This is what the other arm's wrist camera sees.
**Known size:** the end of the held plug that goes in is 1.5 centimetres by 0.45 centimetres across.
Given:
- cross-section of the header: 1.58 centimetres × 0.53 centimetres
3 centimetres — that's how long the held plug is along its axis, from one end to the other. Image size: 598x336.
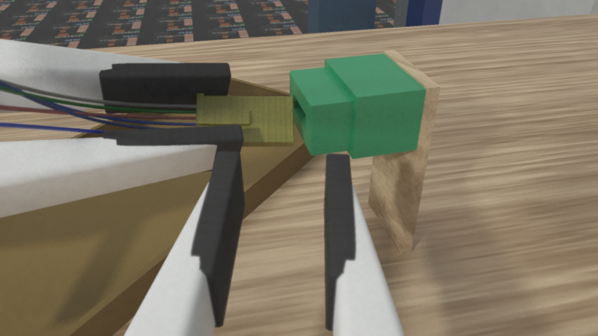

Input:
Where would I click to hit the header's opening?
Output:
(299, 111)
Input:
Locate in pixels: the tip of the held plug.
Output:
(293, 121)
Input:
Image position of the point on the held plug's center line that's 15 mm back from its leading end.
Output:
(245, 121)
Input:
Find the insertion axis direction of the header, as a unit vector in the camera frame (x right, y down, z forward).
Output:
[0.97, -0.14, 0.21]
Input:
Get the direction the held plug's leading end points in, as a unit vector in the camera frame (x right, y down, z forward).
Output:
[1.00, -0.01, 0.08]
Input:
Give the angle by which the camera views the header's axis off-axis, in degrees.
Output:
77
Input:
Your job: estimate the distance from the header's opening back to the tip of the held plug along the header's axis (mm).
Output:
2.9
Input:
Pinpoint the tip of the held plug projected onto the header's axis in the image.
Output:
(290, 112)
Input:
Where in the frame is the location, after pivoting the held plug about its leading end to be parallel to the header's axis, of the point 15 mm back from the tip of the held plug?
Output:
(245, 127)
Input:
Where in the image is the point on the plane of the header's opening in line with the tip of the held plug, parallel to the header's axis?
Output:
(302, 120)
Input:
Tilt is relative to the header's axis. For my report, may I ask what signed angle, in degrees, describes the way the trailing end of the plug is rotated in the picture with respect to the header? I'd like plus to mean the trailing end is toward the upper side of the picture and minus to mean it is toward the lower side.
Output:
+7°
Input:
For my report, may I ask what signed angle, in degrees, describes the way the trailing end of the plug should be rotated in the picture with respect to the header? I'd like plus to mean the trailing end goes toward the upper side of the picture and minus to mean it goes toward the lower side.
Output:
-7°
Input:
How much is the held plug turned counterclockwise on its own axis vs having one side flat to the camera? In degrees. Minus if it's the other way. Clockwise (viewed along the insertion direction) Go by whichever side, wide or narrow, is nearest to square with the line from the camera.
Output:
+22
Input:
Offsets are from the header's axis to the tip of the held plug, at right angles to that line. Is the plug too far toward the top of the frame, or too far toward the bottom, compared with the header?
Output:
Too far toward the bottom
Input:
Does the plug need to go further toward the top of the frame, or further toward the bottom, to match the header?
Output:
Further toward the top
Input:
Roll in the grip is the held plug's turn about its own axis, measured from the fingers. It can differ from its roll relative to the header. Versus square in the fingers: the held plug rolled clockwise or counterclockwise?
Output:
clockwise
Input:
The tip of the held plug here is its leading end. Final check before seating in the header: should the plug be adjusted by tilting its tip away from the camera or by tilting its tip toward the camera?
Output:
It should be adjusted by tilting its tip 8° away from the camera.
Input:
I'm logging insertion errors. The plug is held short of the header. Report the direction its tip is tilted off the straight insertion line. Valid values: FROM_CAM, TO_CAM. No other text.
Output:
TO_CAM
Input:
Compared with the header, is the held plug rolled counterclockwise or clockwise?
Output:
clockwise
